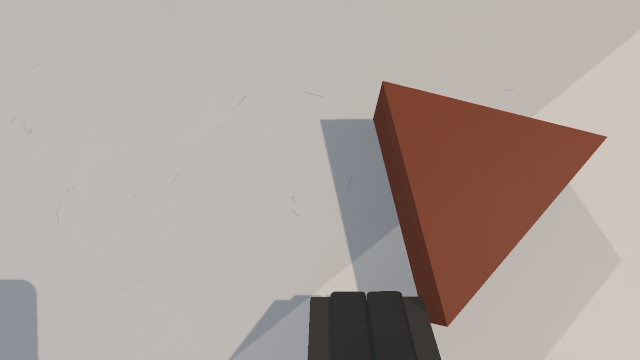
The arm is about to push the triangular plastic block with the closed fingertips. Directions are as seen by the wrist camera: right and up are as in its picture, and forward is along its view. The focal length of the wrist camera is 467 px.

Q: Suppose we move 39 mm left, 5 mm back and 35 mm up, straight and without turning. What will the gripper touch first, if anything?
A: Nothing

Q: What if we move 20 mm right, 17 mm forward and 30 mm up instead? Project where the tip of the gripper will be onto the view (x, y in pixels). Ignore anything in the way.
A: [425, 200]

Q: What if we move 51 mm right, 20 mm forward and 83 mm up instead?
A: [523, 29]
